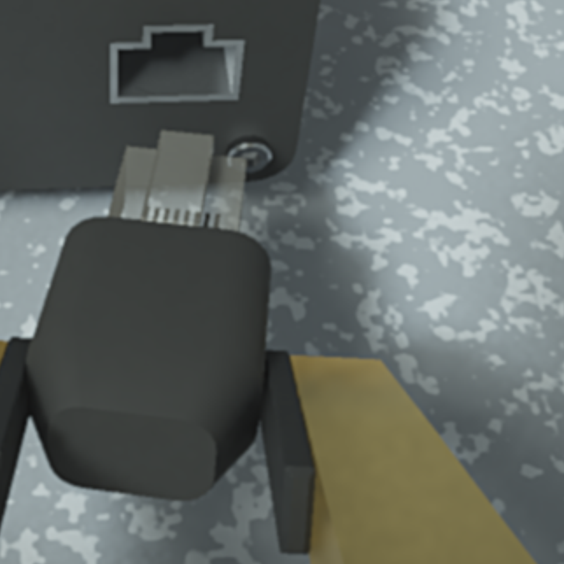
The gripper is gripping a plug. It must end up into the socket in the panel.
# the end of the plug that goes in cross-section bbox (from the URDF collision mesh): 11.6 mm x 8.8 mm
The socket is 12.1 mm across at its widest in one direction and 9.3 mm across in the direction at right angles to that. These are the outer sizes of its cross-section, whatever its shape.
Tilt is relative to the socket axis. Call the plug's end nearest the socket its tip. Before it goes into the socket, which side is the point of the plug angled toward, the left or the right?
It's angled toward the right.
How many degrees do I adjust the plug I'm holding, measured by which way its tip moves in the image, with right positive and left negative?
-9.7°
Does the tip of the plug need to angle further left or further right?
Further left
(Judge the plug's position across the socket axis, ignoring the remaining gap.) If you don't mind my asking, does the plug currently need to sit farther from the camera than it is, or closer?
closer
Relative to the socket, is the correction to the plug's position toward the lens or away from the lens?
Toward the lens
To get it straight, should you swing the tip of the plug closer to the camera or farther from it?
closer
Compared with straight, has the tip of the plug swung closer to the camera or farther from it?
farther
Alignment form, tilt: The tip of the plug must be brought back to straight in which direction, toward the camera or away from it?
The tip must be brought back 17.2° toward the camera.
